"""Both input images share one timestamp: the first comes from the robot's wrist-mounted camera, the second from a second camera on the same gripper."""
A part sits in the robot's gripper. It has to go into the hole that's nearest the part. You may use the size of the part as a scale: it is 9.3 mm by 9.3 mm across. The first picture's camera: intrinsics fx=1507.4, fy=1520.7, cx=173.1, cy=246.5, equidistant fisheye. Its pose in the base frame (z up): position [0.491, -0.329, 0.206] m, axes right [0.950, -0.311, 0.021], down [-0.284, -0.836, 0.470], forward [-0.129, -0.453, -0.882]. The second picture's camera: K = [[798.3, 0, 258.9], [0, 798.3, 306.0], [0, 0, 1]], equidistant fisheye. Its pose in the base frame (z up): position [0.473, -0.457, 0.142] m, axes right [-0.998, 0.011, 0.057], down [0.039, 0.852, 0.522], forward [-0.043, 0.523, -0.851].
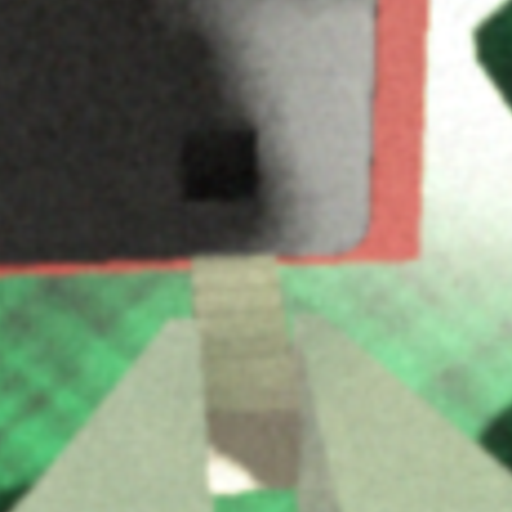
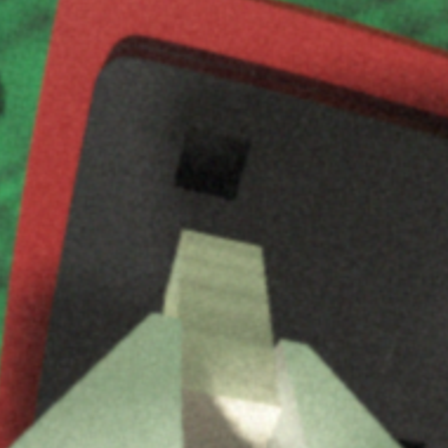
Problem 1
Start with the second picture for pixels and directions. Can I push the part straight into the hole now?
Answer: Yes. It's lined up and straight, so push it straight in.
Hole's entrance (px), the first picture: (219, 167)
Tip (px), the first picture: (233, 294)
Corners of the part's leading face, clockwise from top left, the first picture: (191, 259), (275, 256), (274, 328), (192, 331)
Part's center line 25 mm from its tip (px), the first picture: (248, 423)
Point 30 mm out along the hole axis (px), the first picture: (231, 280)
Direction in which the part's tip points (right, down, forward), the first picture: [-0.02, -0.47, 0.88]
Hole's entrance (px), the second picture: (211, 165)
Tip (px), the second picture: (212, 272)
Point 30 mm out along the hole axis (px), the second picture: (212, 256)
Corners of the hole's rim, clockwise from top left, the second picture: (188, 128), (251, 144), (234, 201), (172, 187)
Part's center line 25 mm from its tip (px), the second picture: (213, 406)
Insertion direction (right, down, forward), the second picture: [-0.06, -0.52, 0.85]
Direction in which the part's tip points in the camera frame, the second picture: [-0.06, -0.52, 0.85]
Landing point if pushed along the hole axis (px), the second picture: (211, 167)
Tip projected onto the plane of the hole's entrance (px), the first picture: (219, 165)
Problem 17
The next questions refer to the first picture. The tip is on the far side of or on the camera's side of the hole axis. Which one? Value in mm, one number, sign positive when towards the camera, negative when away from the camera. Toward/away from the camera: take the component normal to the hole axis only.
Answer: 0
